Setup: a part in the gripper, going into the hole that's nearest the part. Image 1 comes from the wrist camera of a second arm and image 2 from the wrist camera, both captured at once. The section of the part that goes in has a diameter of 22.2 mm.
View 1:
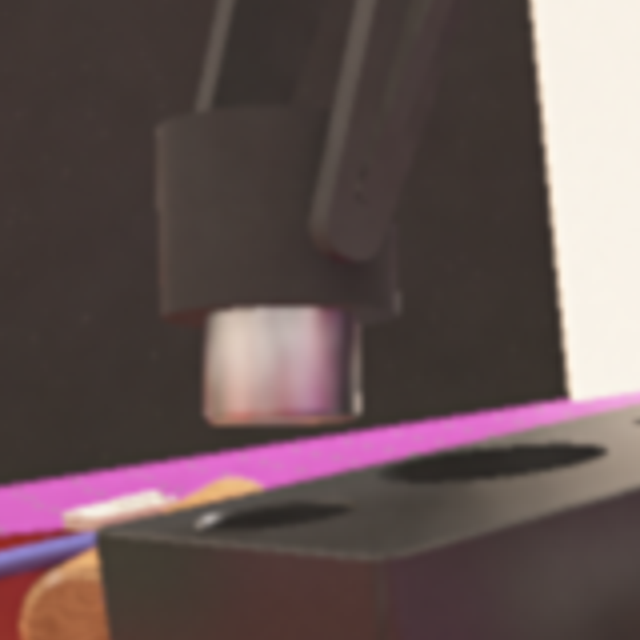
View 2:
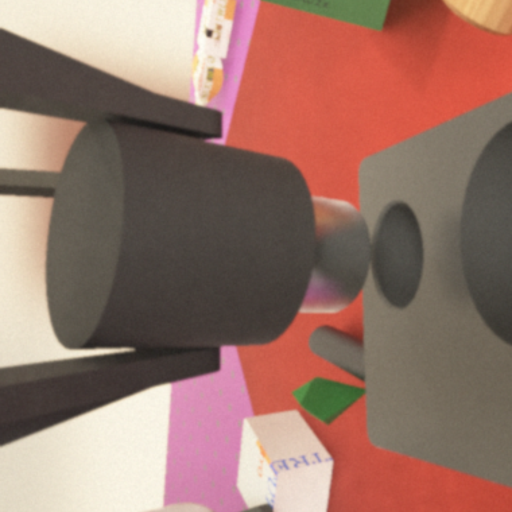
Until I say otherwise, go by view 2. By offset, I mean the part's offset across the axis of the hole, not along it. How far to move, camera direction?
3 mm away from the camera.
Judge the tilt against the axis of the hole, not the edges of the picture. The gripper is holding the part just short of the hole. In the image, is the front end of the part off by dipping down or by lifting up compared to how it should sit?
down
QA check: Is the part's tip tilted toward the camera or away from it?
The tip is tilted 10° away from the camera.
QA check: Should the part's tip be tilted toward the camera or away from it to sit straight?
The tip should be tilted 10° toward the camera.
